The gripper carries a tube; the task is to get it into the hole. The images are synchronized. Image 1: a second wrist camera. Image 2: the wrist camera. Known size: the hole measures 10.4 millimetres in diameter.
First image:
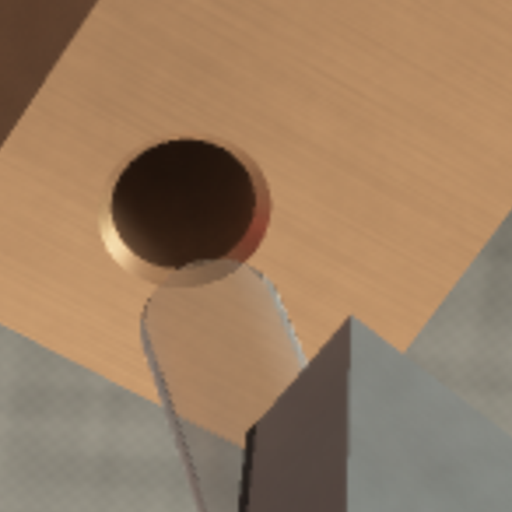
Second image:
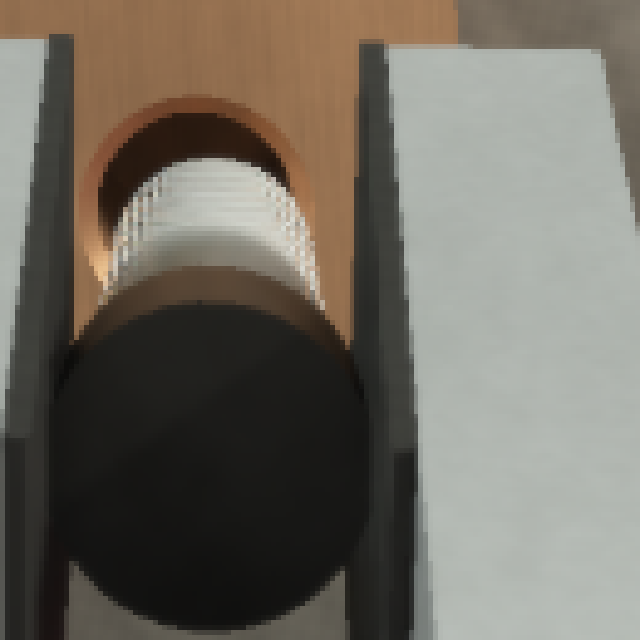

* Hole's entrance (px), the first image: (184, 211)
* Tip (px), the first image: (209, 316)
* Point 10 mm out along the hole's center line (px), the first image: (199, 276)
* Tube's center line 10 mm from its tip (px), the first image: (238, 393)
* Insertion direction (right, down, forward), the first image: [-0.08, -0.48, 0.87]
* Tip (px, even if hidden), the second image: (212, 255)
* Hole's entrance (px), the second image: (195, 212)
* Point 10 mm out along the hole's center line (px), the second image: (199, 251)
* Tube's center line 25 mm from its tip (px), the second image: (211, 328)
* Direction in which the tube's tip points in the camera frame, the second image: [0.08, -0.04, 1.00]
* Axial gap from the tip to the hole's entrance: 14 mm
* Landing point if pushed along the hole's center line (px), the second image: (206, 200)
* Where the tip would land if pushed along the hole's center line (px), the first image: (187, 221)

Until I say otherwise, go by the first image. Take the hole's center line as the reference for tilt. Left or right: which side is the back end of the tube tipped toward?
Right

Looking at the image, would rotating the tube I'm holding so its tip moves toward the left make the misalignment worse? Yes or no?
Yes

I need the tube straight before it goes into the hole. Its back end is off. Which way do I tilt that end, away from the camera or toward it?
Toward the camera.

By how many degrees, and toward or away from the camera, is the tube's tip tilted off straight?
2 degrees, toward the camera.

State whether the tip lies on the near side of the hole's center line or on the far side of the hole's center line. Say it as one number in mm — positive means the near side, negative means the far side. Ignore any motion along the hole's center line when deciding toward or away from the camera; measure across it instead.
-1

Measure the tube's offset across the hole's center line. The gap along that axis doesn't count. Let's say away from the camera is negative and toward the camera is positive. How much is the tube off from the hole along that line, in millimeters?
-1 mm
